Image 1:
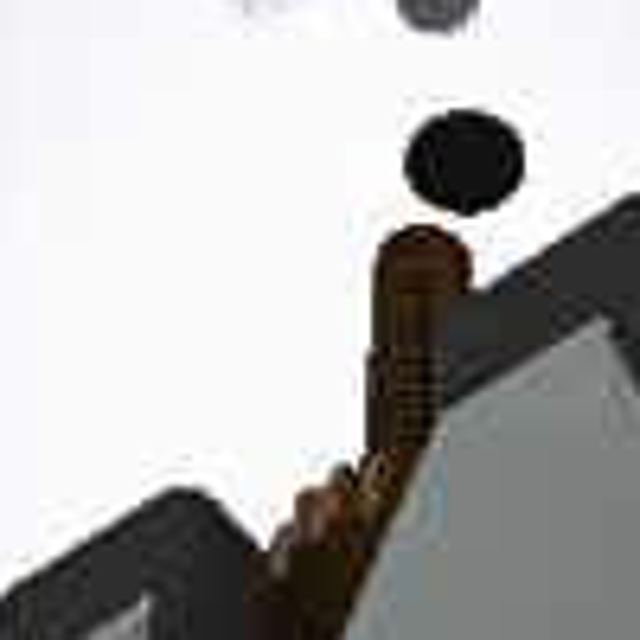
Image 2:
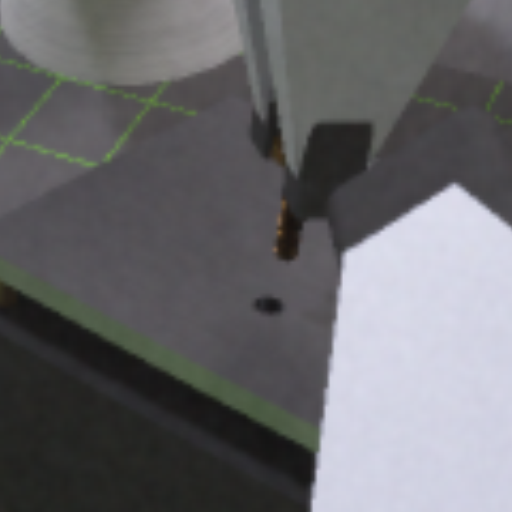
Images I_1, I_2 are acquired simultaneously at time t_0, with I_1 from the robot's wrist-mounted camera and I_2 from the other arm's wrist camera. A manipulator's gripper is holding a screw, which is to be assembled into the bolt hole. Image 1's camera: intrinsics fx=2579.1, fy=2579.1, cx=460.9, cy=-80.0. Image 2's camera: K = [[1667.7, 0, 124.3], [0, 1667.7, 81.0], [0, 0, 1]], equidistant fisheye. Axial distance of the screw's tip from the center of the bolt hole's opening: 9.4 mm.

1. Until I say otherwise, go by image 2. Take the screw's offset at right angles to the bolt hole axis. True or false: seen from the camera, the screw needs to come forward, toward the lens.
True

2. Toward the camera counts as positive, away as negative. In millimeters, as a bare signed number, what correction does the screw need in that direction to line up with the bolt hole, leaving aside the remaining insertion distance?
1.3
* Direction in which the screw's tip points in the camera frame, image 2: [-0.08, 0.89, 0.45]

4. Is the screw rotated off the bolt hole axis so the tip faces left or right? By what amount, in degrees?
0°
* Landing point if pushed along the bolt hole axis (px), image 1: (425, 140)
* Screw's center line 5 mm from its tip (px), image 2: (289, 229)
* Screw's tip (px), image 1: (422, 262)
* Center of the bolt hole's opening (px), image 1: (465, 162)
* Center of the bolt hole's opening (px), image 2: (268, 305)
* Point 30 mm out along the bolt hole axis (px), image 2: (293, 149)
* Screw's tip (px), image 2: (285, 255)
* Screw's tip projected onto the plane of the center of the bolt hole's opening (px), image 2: (278, 302)

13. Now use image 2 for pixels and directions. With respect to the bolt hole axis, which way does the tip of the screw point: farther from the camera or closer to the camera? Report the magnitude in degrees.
0°
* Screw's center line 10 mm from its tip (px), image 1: (419, 416)
